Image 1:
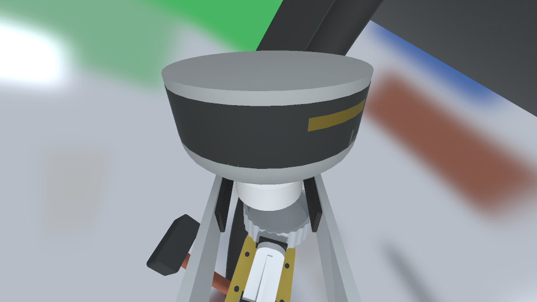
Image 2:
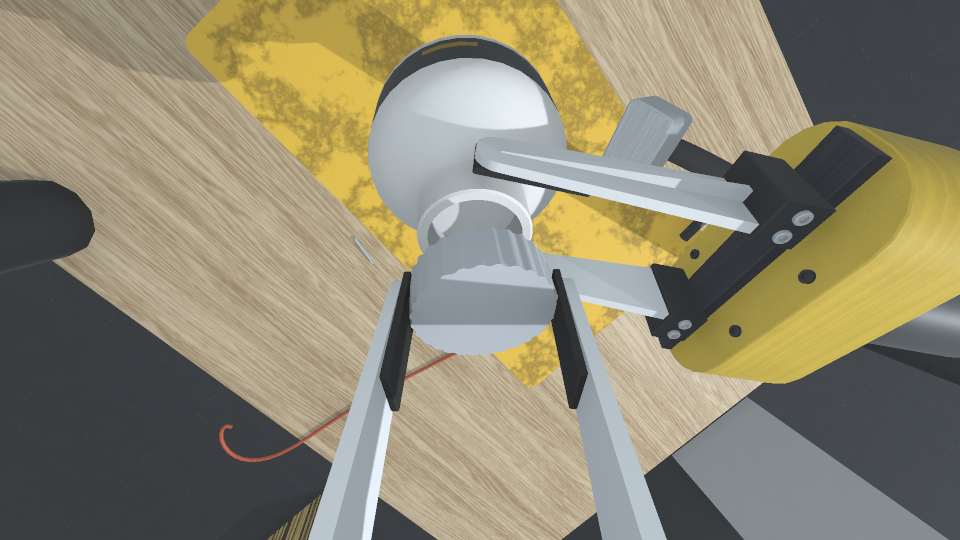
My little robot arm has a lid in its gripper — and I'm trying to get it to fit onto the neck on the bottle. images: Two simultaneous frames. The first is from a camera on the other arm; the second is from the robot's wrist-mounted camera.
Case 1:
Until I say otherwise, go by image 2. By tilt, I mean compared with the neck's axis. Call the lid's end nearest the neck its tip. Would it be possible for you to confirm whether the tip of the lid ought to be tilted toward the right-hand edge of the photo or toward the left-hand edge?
It ought to be tilted toward the right-hand edge.
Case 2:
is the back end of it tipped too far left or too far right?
right
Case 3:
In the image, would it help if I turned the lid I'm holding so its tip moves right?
Yes
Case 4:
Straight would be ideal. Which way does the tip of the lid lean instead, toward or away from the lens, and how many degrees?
Away from the lens, 2.2°
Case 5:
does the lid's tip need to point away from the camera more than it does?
no
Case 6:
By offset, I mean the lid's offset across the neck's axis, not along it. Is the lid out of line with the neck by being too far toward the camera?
No
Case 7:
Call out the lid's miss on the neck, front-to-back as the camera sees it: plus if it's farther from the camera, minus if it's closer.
+6.4 mm
